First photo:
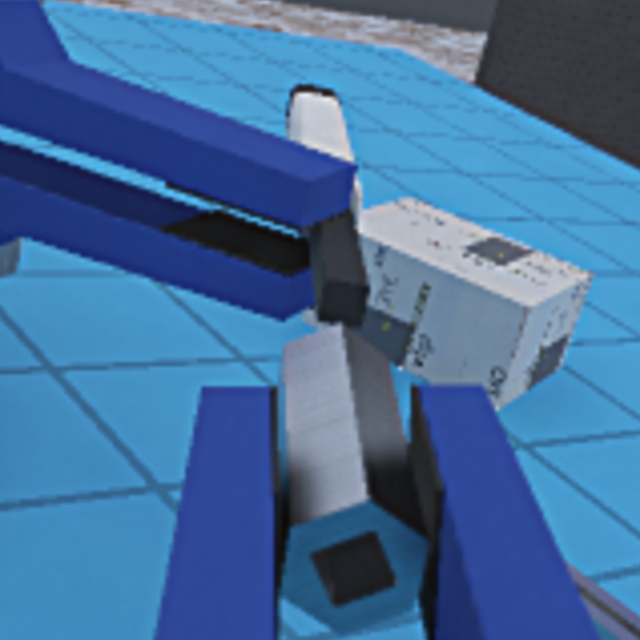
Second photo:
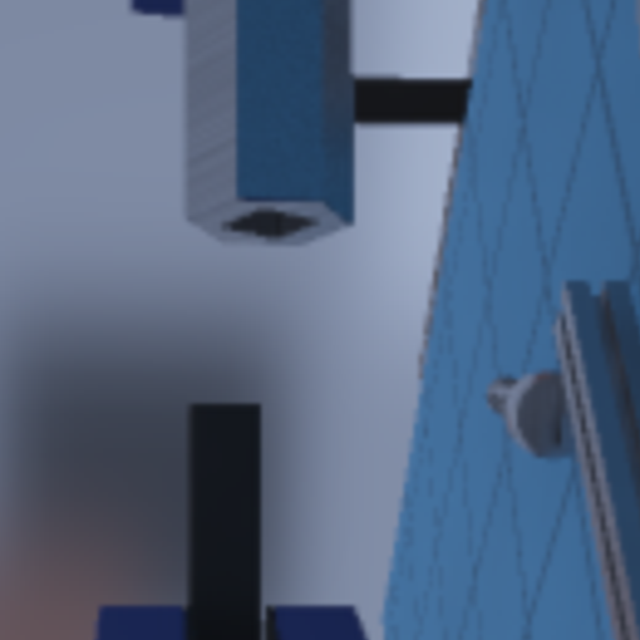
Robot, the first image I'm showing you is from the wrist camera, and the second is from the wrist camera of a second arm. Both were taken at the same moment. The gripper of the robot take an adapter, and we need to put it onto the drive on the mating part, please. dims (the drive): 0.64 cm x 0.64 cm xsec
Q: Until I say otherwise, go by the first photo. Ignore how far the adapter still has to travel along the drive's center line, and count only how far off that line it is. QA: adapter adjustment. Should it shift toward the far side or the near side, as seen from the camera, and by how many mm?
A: Near side, 3.3 mm
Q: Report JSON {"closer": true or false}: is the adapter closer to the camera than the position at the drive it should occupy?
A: {"closer": false}
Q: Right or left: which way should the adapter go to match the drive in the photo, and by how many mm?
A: Right, 3.0 mm
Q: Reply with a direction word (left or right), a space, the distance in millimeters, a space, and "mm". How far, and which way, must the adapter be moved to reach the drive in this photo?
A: right 3.0 mm
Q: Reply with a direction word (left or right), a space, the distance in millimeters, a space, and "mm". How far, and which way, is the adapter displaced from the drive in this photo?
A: left 3.0 mm
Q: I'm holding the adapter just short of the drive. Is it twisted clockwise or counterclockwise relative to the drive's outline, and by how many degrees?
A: Counterclockwise, 32 degrees.
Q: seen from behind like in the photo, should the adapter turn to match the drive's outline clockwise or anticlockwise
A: clockwise
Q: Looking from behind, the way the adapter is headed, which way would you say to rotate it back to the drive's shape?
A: Clockwise.
